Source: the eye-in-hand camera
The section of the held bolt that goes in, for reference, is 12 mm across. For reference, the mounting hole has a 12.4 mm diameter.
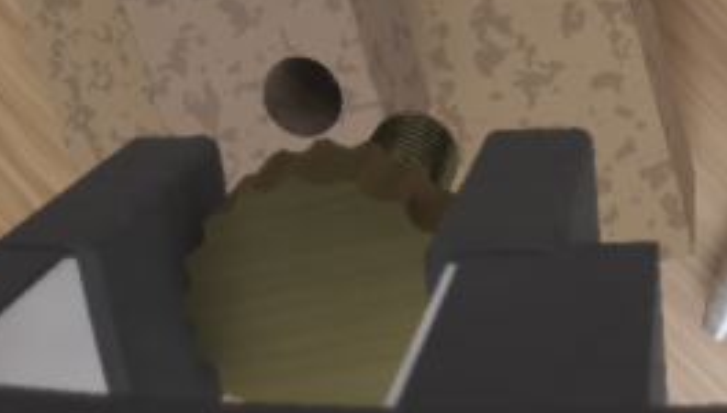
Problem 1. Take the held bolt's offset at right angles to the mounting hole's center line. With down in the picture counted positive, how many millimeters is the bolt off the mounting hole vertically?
1.3 mm
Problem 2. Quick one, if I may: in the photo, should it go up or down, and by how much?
Up, 1.3 mm
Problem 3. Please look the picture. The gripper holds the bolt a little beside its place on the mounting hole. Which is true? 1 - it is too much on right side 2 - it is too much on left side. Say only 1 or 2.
1
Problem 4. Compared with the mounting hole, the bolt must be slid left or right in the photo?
Left
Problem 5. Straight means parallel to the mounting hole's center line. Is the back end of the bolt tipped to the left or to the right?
right
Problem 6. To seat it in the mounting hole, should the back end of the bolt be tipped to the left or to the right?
left
